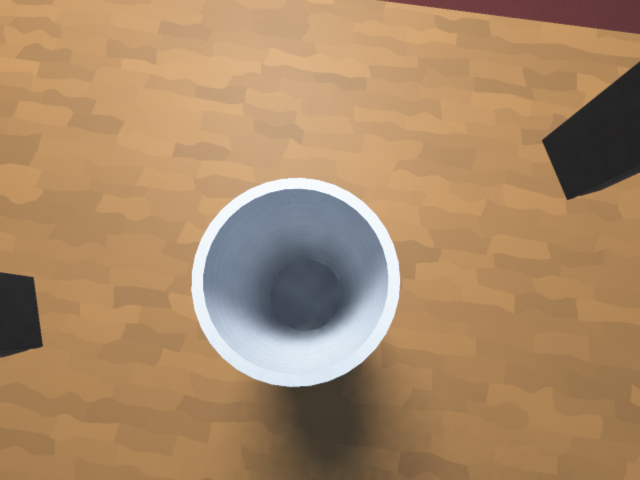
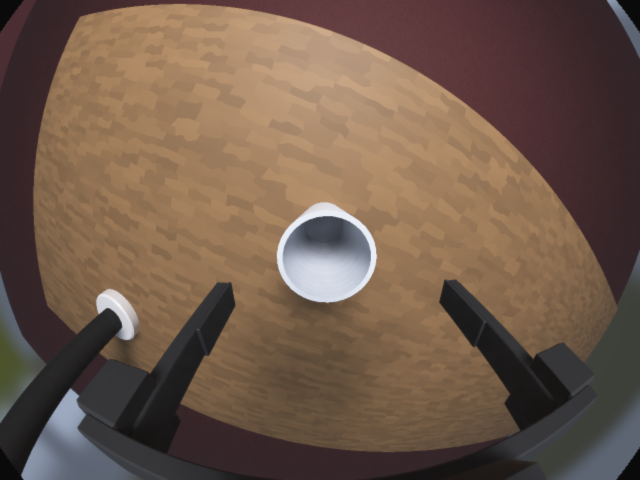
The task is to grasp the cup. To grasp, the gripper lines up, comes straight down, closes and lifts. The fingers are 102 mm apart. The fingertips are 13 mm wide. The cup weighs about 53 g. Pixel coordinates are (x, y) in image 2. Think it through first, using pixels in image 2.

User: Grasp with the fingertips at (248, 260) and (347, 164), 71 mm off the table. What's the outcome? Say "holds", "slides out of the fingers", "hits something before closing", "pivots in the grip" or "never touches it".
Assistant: Way in: clear.
The fingers overlap it by 23 mm from their tips.
They meet a corner or a slope.
That's too steep for friction to hold.
Answer: slides out of the fingers
